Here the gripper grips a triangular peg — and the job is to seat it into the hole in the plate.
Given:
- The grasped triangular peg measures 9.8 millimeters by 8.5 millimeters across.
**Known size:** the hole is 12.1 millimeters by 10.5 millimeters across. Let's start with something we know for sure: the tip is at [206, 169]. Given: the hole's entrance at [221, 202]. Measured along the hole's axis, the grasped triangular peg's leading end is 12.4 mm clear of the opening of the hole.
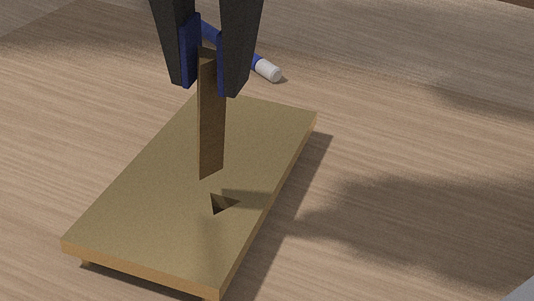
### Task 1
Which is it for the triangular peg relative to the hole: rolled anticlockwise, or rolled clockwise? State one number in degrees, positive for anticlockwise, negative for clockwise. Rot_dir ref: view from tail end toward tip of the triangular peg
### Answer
0

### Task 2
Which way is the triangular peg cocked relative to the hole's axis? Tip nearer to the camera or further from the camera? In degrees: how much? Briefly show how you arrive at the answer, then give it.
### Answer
If it were straight, the triangular peg would be seen about 52° from end-on
It's seen about 44° from end-on
Its tail end leans 52 - 44 = 8° nearer to the camera, so its tip points further from the camera
Answer: Further, 8°

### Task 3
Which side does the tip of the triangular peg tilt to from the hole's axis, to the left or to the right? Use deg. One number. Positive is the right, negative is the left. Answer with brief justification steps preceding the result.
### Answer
Tip at [206, 169]
30 mm back along its center line: [207, 100]
If it were straight, that would be at [205, 92]
The difference has a component of 2.4 px to the right
At about 3.29 px/mm, that's 2.4 / 3.29 = 0.7 mm
Its tail end leans asin(0.7 / 30) = 1° that way, so its tip points to the left
Answer: -1

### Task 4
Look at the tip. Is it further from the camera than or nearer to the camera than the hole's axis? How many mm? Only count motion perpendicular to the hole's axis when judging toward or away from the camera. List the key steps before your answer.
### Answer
Tip at [206, 169], hole at [221, 202]
Gap along the axis ≈ 12.4 mm
Pushed straight in, it lands at [206, 197]
Its miss has a component of 5.3 px further from the camera
Scale that way ≈ 1.88 px/mm
Offset = 5.3 / 1.88 = 2.8 mm
Answer: Further, 2.8 mm

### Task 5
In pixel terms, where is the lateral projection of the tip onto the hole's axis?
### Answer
[221, 174]

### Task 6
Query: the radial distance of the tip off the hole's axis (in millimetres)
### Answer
5.9 mm
